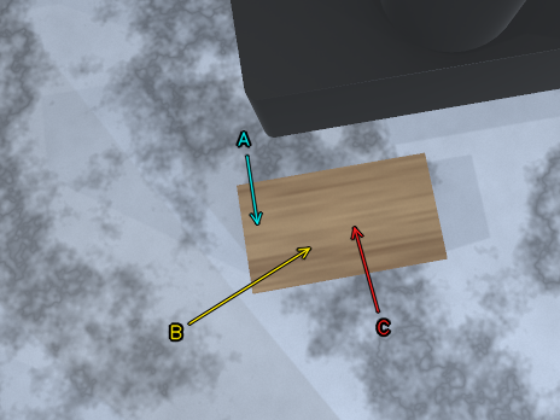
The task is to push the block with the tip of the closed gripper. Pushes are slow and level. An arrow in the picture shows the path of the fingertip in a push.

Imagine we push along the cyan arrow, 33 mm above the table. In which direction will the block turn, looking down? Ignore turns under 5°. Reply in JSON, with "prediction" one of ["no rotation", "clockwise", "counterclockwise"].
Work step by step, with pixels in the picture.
The push goes from (247, 155) to (257, 223).
In the picture, it goes mostly down.
The center of mass is at (339, 227).
The push's line passes left of the center of mass.
Pushing down, left of the center of mass, turns it counterclockwise.
Answer: {"prediction": "counterclockwise"}
